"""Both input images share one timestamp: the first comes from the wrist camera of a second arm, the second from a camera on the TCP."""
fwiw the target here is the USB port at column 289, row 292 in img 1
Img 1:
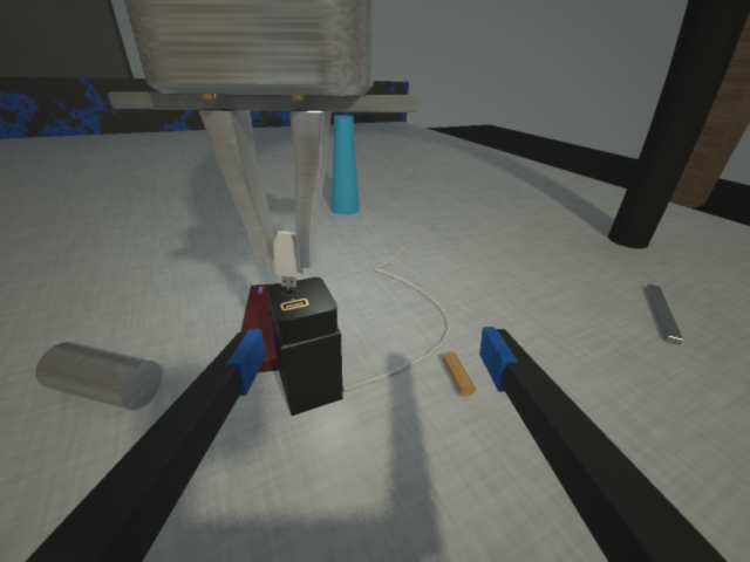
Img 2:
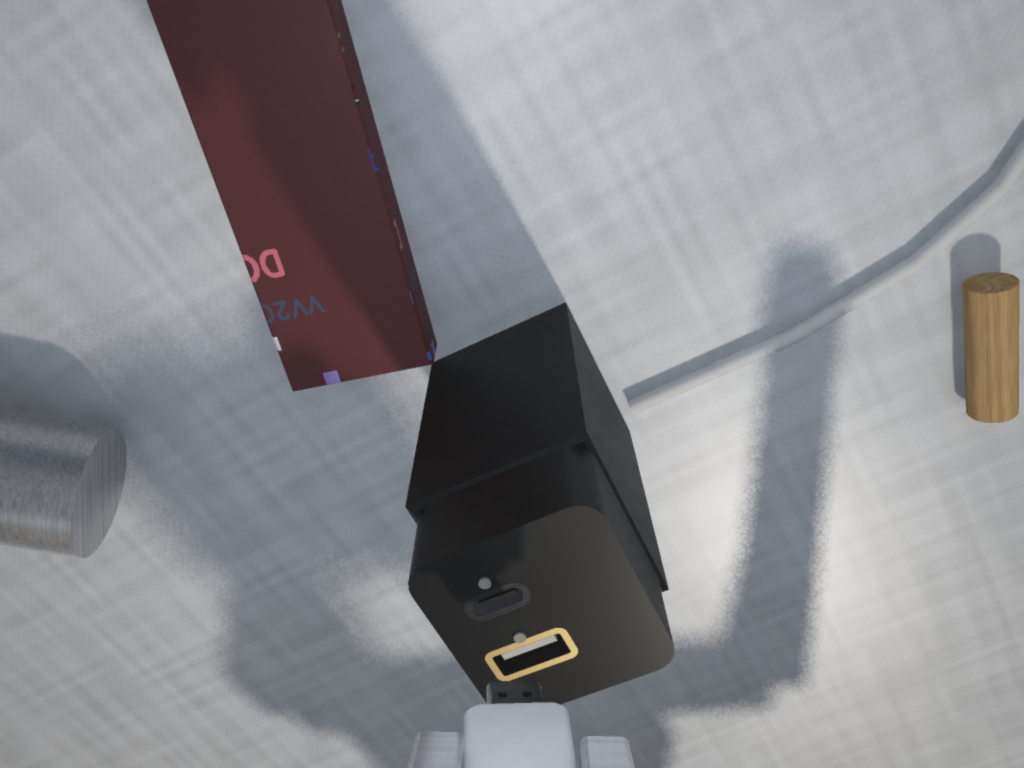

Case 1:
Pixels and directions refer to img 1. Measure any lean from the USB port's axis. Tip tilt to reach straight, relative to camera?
6° away from the camera.

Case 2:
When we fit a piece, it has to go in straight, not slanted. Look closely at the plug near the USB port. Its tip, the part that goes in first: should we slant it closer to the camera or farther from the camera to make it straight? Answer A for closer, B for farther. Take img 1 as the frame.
B

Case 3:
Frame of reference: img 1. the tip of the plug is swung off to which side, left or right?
left

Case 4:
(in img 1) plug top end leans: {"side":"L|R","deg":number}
{"side":"R","deg":5}

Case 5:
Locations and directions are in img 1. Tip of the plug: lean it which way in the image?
Right

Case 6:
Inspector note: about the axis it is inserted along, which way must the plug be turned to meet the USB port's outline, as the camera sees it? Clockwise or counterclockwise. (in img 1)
counterclockwise

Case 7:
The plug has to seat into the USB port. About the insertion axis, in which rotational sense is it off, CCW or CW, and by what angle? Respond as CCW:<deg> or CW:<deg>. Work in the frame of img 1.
CW:27

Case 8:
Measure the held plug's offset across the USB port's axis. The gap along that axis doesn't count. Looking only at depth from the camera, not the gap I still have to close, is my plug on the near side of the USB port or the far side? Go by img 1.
It's on the near side.

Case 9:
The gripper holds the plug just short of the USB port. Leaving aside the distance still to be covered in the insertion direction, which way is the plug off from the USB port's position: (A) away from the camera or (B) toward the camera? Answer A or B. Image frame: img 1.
B

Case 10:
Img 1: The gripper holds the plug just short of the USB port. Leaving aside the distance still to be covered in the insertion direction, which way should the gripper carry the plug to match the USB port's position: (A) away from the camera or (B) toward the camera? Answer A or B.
A
